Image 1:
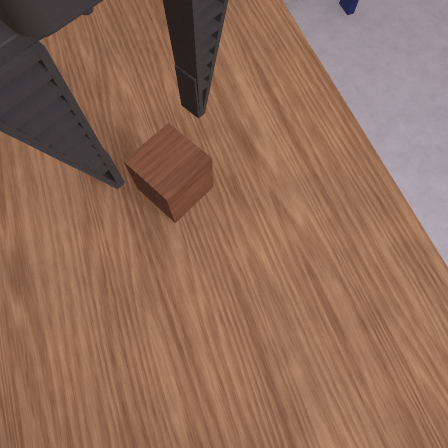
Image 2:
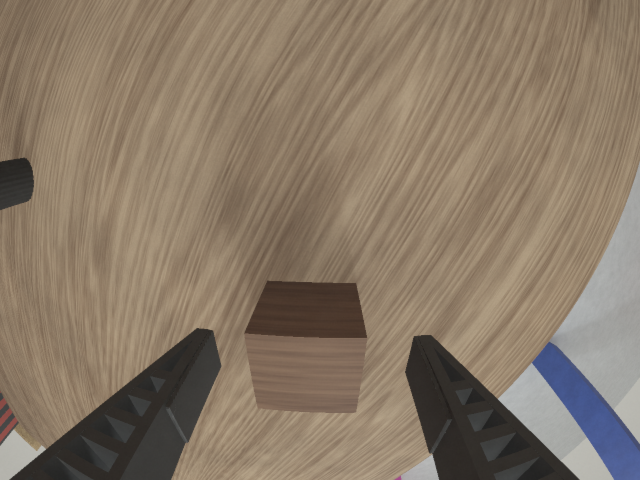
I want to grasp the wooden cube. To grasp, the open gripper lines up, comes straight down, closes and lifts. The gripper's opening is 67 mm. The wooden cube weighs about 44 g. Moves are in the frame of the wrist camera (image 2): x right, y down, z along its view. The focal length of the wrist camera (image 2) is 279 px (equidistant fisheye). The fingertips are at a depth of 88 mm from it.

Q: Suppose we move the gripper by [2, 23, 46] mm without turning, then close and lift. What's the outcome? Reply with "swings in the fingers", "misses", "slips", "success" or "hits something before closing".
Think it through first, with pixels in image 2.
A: Open fingertips: [254, 356] and [381, 360]
Their height above the table: 7 mm
Way in: clear.
The fingers overlap it by 35 mm from their tips.
Width at the pads: 41 mm
Once gripped, the pads press on it head-on.
Weight: about 44 g
Center of mass: [308, 345], 19 mm horizontally from the middle of where it's gripped
The pads can hold that.
Answer: success

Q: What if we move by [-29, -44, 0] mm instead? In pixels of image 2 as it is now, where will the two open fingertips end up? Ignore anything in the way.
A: [144, 225] and [327, 227]

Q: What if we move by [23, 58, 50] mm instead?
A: [296, 409] and [411, 407]
